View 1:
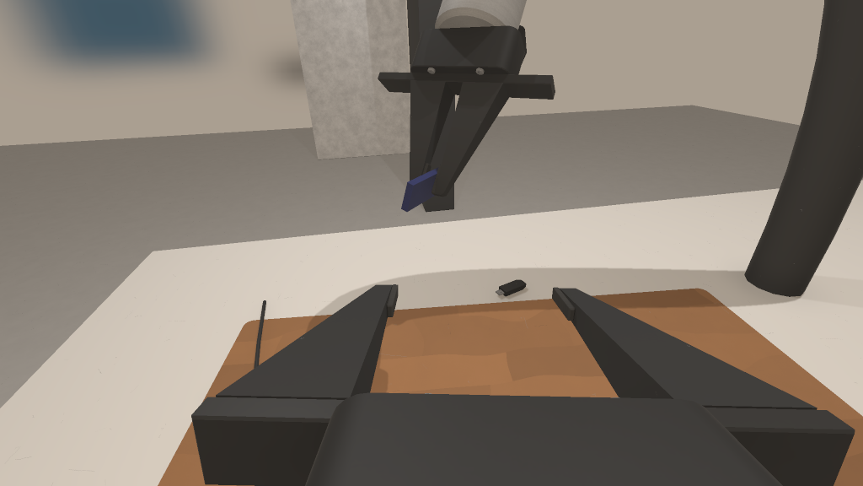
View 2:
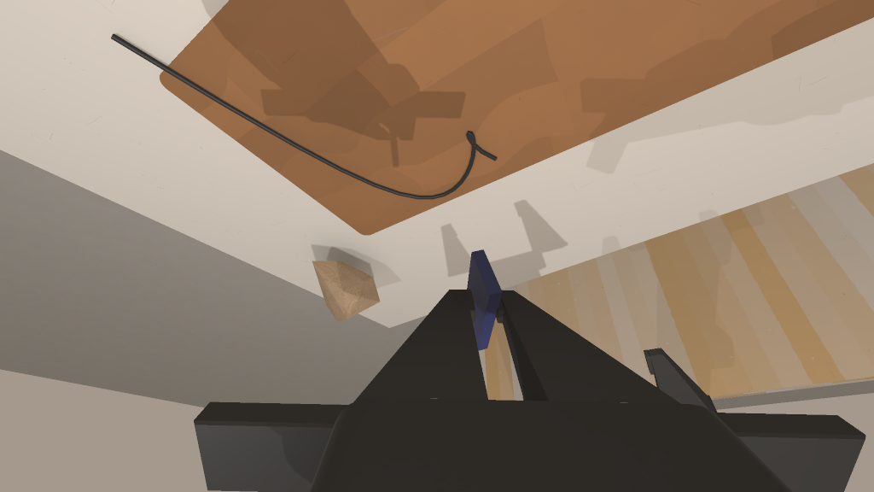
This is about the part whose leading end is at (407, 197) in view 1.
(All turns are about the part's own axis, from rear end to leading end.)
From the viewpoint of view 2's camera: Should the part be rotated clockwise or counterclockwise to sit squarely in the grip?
Clockwise
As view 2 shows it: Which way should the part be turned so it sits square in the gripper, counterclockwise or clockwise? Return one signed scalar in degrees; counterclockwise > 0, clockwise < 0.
-16
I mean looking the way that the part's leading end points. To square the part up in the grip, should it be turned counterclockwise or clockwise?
Clockwise
